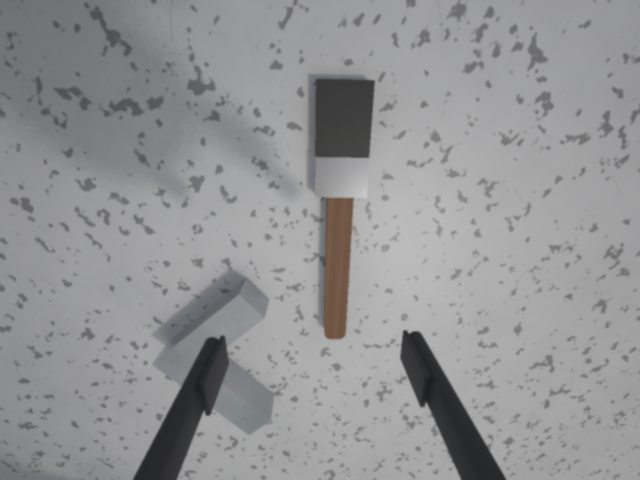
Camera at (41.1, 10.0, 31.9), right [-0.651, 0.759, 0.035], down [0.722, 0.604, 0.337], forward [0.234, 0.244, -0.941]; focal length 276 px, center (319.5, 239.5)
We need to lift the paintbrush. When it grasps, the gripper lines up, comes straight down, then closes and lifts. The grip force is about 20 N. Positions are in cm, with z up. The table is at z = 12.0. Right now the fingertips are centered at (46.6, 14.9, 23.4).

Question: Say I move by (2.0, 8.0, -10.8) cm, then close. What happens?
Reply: A finger hits the paintbrush on the way in.

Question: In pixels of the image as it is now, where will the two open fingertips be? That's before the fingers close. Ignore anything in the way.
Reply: (331, 320) and (409, 318)

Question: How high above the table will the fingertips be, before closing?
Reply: 0.6 cm
